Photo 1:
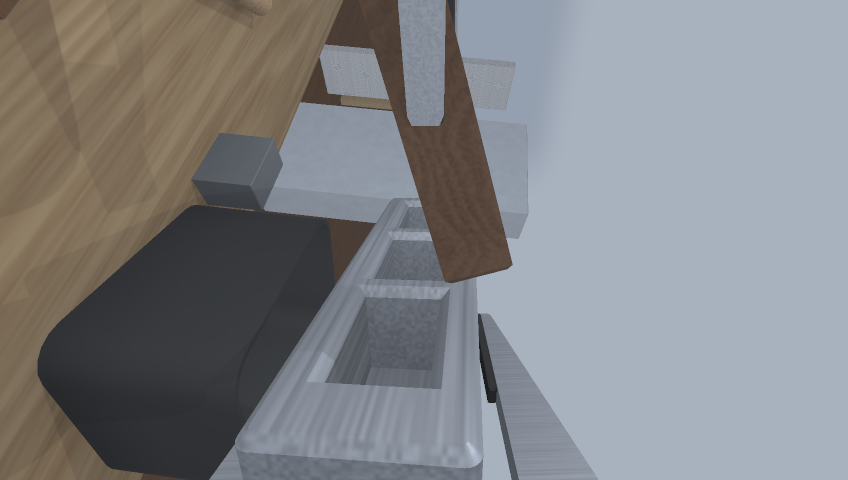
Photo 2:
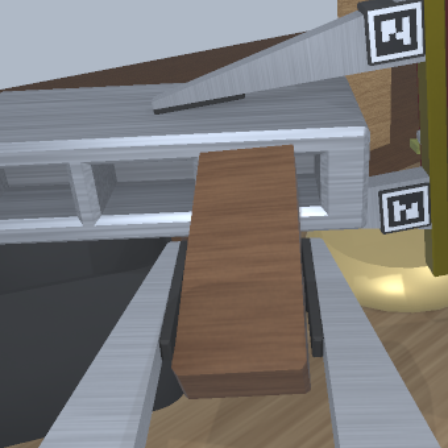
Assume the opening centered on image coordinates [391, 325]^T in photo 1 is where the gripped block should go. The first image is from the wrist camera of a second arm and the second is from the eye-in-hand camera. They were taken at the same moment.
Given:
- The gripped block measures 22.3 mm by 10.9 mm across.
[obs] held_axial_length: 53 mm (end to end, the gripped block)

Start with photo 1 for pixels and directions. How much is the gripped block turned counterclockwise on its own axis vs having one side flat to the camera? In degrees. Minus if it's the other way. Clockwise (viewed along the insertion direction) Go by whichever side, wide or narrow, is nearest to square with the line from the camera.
-1
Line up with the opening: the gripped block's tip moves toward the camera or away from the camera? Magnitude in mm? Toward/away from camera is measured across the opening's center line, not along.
toward, 3.4 mm
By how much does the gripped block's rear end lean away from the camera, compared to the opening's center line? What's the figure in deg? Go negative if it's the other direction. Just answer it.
3
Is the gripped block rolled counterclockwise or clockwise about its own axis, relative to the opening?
counterclockwise
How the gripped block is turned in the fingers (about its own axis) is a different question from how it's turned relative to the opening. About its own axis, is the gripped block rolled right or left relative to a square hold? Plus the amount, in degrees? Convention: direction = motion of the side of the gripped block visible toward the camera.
right, 5 degrees
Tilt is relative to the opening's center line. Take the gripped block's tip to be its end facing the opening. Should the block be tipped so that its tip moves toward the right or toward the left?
Its tip should move toward the left.
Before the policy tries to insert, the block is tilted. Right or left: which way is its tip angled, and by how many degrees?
Right, 16 degrees
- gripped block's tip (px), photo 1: (474, 253)
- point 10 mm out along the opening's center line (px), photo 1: (388, 277)
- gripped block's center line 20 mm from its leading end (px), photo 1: (444, 146)
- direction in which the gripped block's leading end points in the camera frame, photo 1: [0.28, 0.91, 0.30]
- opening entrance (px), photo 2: (270, 186)
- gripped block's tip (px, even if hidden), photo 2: (249, 162)
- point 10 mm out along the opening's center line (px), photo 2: (271, 206)
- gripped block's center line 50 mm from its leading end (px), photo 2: (243, 364)
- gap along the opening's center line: 13.1 mm
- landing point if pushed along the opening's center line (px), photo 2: (250, 138)
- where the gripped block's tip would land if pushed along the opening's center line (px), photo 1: (472, 315)
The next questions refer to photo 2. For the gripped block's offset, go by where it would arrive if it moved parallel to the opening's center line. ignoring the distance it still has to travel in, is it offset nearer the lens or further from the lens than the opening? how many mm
nearer the lens, 14.8 mm
